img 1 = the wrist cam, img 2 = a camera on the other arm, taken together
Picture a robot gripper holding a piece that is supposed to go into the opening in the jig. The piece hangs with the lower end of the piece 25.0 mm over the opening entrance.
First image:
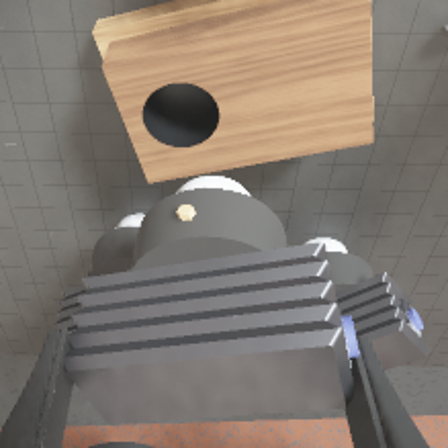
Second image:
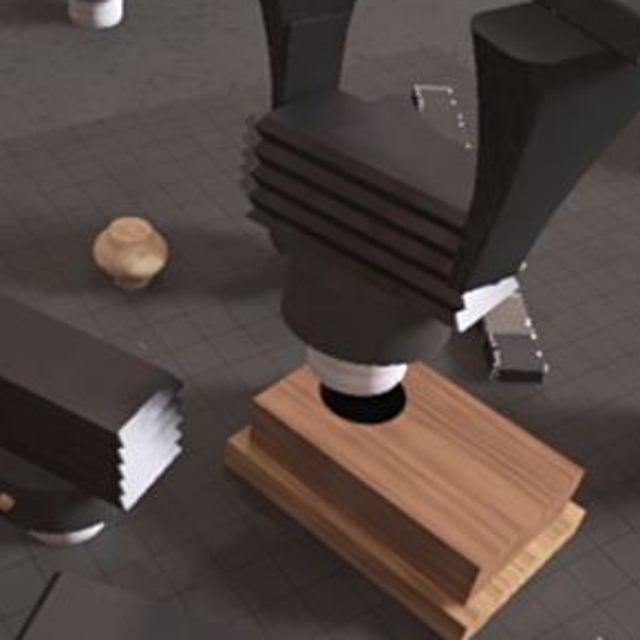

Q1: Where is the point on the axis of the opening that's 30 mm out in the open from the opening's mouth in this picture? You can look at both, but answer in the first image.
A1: (177, 179)
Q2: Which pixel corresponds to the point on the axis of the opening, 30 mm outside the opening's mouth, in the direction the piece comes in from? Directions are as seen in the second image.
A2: (382, 307)
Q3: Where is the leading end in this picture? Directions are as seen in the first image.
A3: (212, 206)
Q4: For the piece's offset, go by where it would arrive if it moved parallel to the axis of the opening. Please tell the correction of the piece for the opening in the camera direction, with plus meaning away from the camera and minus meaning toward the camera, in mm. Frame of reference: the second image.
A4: +17 mm
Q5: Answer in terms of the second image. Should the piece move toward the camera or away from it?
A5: away
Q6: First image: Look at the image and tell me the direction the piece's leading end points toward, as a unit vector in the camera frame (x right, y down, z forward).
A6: [0.09, -0.62, 0.78]
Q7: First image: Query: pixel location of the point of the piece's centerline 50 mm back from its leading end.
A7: (206, 361)
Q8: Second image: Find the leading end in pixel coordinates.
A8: (354, 364)
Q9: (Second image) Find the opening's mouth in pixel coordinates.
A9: (362, 393)
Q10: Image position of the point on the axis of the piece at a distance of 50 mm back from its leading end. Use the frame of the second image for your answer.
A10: (394, 175)
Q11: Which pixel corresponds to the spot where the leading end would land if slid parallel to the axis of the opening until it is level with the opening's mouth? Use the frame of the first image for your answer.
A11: (211, 154)
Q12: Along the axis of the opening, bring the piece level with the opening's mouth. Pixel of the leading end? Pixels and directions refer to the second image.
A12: (339, 434)
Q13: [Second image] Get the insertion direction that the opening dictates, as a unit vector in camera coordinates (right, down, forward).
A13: [-0.08, 0.65, 0.76]
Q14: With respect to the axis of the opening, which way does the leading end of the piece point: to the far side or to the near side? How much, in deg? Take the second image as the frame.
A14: Near side, 3°
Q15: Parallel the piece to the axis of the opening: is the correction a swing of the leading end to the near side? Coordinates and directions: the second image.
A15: No
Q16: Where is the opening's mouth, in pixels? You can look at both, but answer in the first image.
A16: (180, 116)
